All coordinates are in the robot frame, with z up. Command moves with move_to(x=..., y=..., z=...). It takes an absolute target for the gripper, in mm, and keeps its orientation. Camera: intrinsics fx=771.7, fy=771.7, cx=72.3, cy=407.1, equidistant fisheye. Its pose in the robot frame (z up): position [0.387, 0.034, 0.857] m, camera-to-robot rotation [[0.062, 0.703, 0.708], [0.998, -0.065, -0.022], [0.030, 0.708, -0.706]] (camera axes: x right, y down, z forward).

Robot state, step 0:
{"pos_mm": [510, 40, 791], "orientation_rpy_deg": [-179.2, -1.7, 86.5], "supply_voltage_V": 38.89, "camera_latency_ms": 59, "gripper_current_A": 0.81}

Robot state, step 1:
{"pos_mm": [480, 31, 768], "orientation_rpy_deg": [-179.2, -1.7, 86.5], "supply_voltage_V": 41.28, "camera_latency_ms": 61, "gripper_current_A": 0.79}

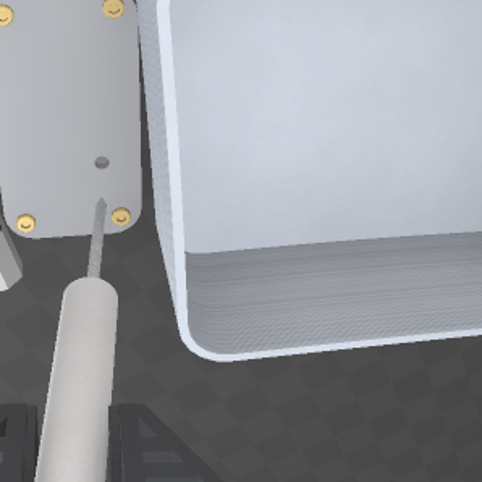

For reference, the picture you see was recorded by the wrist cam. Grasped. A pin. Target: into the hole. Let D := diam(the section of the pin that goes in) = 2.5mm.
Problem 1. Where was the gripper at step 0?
[510, 40, 791]

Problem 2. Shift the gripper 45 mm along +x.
move_to(x=525, y=31, z=768)

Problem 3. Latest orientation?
[-179.2, -1.7, 86.5]

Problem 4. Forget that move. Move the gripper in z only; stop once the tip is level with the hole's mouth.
move_to(x=480, y=31, z=755)
